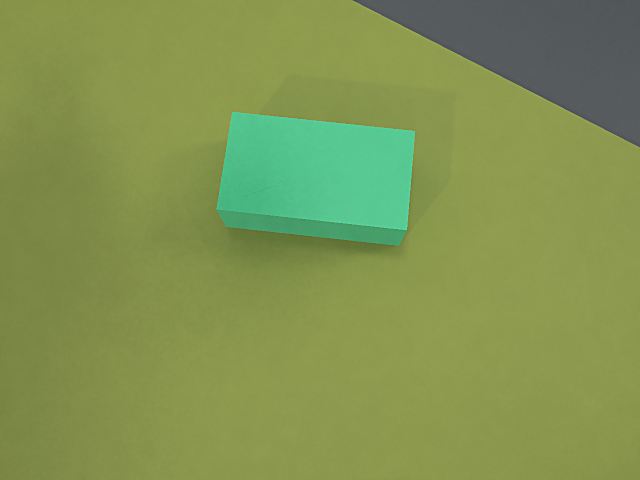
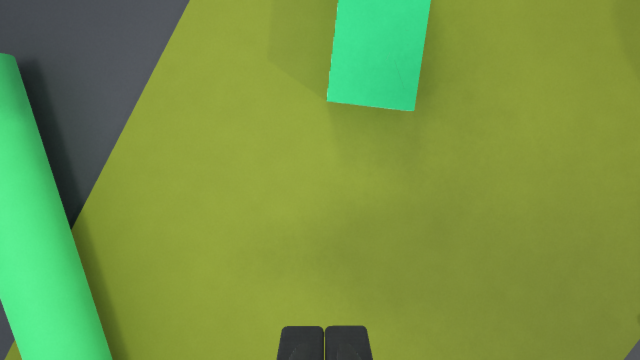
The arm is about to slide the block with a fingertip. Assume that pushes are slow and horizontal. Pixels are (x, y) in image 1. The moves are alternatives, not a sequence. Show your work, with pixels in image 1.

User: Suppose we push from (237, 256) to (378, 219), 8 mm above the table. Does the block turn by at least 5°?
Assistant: Center of mass: (317, 180)
Looking along the push, its line passes 18 mm right of the center of mass.
Pushing on the right turns it counterclockwise.
Answer: Yes

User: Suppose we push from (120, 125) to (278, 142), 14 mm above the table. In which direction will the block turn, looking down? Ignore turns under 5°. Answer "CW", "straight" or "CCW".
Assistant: Center of mass: (317, 180)
Looking along the push, its line passes 11 mm left of the center of mass.
Pushing on the left turns it clockwise.
Answer: CW
